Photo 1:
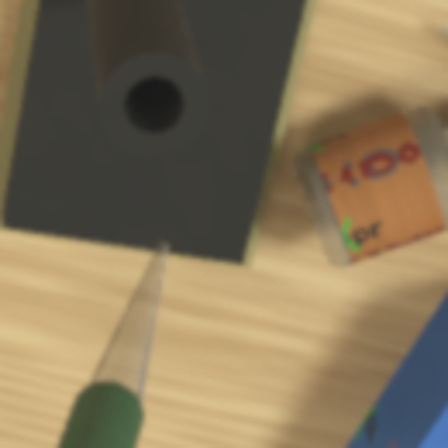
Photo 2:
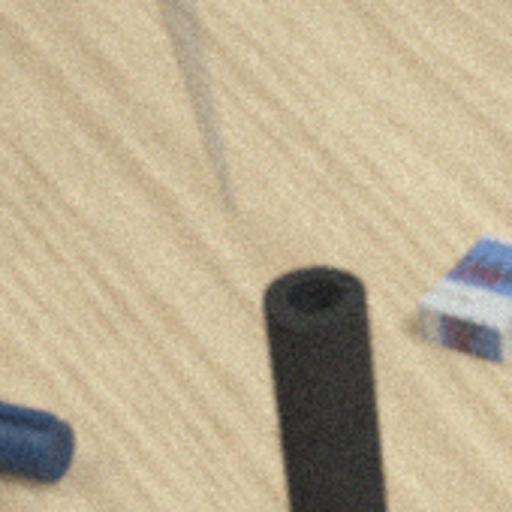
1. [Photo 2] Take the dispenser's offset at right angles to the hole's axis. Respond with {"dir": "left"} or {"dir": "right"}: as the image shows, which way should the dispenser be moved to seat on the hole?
{"dir": "right"}

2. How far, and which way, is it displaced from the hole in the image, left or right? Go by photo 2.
10 mm left

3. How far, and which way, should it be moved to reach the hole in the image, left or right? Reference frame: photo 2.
10 mm right

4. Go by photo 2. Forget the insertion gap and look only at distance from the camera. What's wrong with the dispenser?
Too close to the camera.

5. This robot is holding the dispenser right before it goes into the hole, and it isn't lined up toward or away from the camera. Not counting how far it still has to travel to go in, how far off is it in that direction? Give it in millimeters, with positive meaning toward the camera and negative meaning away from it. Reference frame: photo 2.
+8 mm

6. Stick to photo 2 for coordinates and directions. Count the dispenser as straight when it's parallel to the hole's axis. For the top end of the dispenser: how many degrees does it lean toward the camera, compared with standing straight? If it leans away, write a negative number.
-9°

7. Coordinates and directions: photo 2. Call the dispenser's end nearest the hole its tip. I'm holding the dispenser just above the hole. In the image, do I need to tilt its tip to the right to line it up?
No
